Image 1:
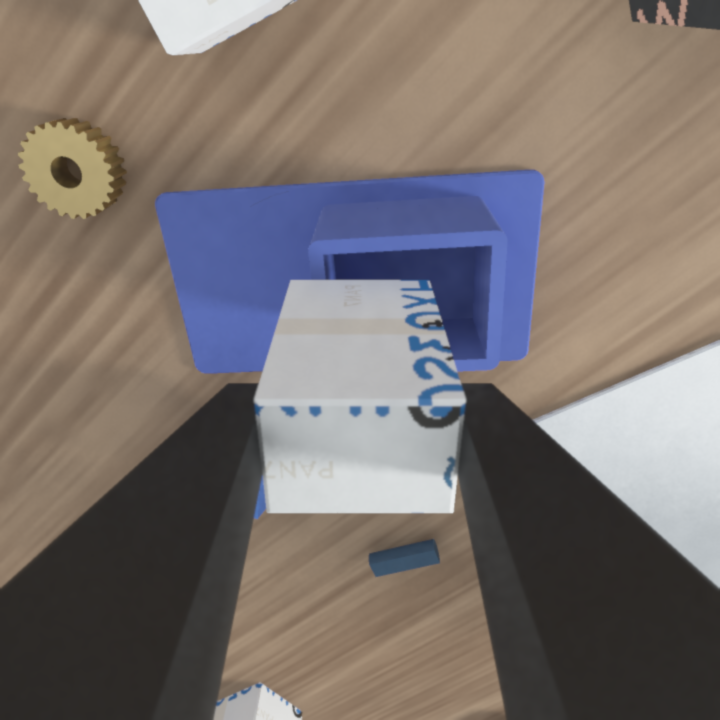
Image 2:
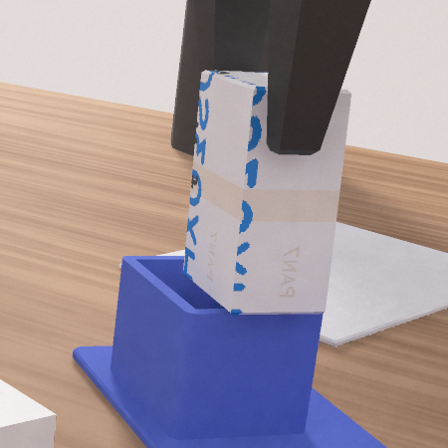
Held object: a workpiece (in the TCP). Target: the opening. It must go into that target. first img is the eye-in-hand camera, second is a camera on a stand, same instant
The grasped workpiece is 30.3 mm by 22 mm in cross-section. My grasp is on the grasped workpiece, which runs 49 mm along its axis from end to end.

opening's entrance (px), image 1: (408, 309)
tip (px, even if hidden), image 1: (360, 324)
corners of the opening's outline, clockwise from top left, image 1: (323, 254), (492, 245), (486, 358), (334, 365)
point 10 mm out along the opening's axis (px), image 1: (410, 329)
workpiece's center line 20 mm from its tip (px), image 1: (360, 367)
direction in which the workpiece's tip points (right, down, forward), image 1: [0.00, -0.48, 0.88]
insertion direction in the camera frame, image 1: [0.03, -0.50, 0.86]
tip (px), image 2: (250, 294)
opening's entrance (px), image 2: (218, 282)
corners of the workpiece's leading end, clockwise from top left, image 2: (186, 276), (266, 276), (320, 313), (232, 314)
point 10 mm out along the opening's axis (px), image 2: (223, 241)
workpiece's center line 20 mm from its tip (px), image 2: (259, 209)
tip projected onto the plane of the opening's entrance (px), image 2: (250, 297)
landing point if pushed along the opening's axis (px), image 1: (360, 322)
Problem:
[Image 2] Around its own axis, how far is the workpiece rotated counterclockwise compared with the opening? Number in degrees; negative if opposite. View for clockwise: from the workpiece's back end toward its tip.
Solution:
-4
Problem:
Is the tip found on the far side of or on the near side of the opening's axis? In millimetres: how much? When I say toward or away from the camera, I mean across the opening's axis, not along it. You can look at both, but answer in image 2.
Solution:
8.6 mm to the near side
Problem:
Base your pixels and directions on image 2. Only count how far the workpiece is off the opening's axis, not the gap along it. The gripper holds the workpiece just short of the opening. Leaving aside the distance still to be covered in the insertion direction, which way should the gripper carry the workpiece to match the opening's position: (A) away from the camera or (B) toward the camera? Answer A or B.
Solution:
A
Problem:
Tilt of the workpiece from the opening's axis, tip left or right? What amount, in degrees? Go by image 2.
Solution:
2° right
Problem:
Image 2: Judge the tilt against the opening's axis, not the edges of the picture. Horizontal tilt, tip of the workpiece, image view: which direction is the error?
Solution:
Right
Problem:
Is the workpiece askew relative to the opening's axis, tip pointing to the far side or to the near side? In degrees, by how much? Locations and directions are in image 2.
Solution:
1° to the near side
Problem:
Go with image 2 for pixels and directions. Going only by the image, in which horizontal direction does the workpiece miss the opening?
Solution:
Rightward
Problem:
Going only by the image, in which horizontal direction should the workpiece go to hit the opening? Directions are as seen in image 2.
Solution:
Leftward
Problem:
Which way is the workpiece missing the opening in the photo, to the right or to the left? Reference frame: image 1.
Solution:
It's missing it to the left.
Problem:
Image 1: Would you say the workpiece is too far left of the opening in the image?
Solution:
Yes
